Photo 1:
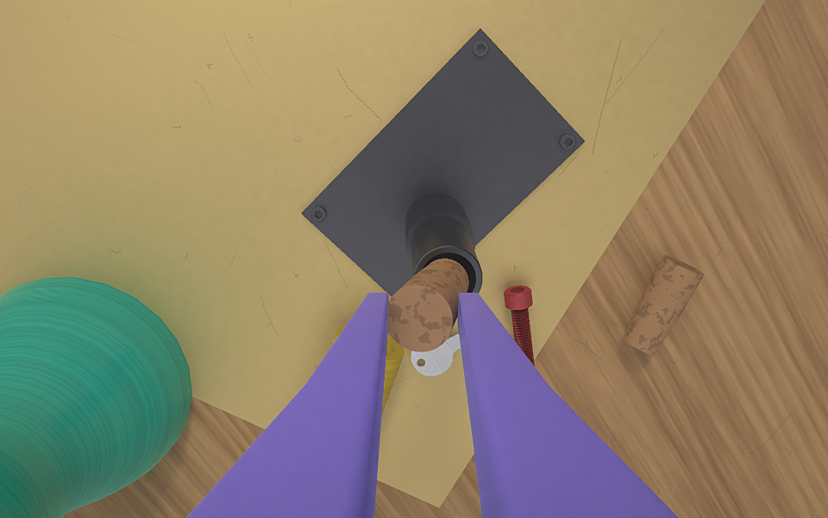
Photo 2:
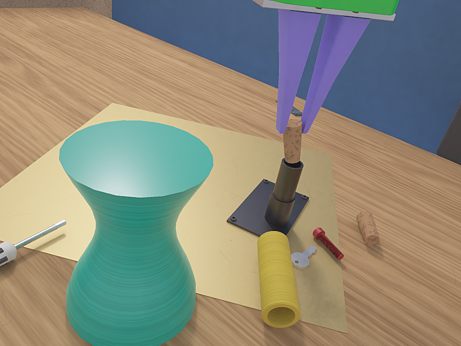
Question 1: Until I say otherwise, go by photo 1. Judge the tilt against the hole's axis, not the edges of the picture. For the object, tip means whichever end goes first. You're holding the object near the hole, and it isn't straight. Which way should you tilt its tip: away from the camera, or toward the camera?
toward
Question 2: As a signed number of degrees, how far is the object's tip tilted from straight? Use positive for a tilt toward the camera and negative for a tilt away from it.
-7°
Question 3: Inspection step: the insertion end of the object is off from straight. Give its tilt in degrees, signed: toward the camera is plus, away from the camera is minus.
-7°
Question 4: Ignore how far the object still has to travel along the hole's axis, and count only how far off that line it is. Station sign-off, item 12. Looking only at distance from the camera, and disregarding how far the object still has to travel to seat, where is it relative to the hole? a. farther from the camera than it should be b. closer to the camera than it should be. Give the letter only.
b
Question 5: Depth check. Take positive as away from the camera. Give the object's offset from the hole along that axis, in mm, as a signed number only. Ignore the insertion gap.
-1
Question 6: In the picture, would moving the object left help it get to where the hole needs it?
No
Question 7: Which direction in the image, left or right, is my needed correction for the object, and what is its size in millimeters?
Right, 1 mm
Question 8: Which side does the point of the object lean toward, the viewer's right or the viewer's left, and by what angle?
The viewer's right, 13°
